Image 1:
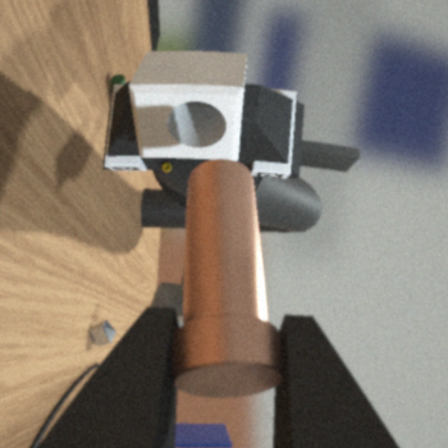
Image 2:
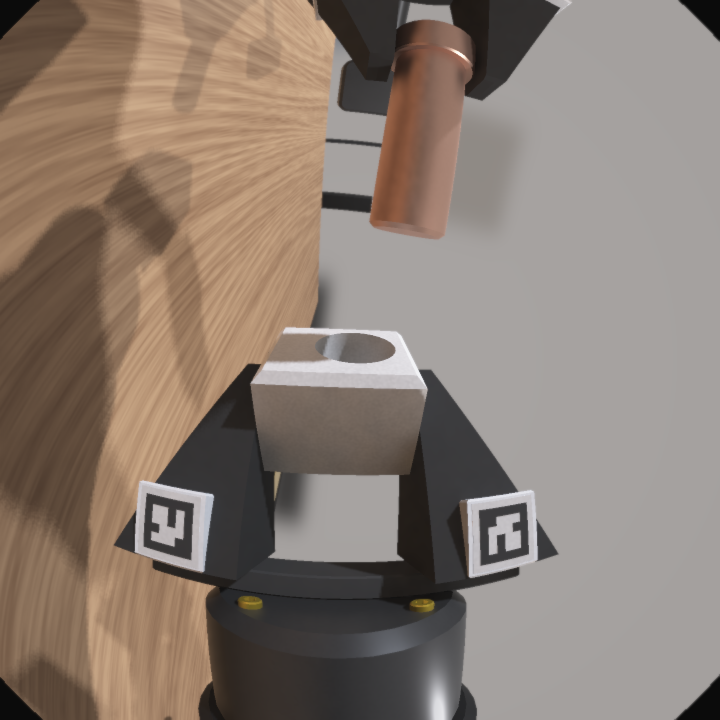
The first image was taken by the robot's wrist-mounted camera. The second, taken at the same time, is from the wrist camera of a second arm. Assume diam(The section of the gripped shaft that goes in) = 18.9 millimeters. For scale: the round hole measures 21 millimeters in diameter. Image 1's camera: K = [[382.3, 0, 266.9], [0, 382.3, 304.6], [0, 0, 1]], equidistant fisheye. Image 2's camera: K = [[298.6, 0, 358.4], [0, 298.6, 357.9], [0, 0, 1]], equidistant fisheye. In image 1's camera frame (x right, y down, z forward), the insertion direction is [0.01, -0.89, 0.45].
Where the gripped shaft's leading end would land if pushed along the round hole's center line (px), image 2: (395, 344)
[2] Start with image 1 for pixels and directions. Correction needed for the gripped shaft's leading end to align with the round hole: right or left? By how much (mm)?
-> 10.5 mm left
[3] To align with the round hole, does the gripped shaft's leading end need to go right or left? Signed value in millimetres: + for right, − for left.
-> -10.5
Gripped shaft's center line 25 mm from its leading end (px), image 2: (420, 141)
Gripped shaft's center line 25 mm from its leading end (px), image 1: (222, 248)
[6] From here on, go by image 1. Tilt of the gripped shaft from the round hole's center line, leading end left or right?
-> Left
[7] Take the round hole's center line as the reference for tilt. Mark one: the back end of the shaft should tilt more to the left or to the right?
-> left
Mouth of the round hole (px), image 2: (355, 346)
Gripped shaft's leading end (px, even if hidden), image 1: (220, 181)
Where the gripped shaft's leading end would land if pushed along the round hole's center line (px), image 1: (228, 121)
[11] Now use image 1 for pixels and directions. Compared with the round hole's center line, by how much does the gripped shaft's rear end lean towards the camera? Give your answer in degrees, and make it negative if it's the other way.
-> 4
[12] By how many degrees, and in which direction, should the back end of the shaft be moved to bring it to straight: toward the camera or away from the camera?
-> 4°, away from the camera
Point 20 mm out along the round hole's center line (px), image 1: (188, 162)
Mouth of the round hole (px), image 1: (196, 125)
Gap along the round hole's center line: 29.7 mm
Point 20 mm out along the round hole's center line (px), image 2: (360, 269)
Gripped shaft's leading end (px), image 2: (406, 232)
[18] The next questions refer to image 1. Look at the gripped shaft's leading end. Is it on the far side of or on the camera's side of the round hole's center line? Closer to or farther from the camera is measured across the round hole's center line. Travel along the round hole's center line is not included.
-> Camera's side
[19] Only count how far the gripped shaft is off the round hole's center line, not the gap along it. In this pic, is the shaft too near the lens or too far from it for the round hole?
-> Too near
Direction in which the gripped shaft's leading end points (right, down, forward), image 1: [-0.09, -0.87, 0.48]
